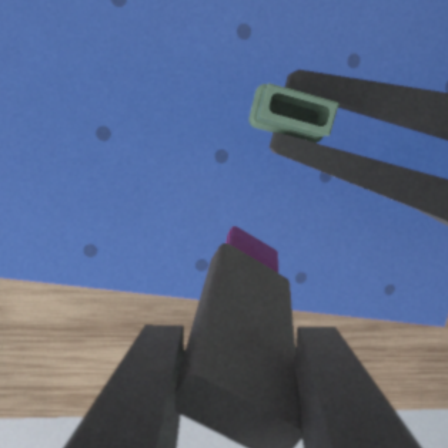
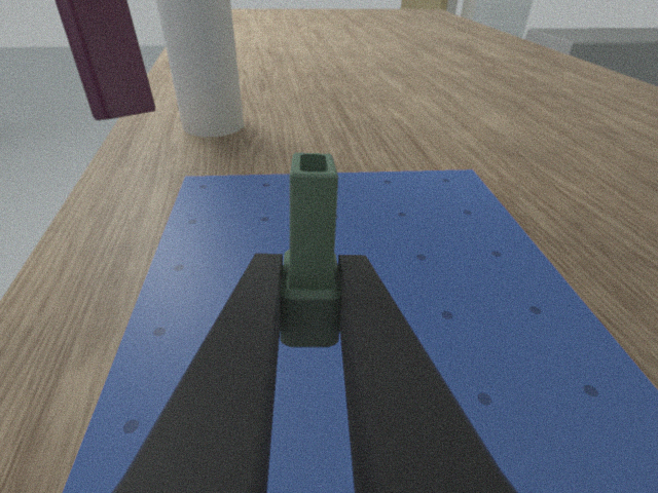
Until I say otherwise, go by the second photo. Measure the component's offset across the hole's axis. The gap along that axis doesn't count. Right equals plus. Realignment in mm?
26.9 mm

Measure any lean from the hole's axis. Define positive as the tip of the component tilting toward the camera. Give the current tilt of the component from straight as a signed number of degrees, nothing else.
3.2

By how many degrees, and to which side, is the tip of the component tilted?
8.3° to the right

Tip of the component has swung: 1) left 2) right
2

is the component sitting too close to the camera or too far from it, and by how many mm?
too far from the camera, 8.1 mm

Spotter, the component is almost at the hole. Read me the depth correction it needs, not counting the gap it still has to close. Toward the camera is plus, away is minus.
+8.1 mm
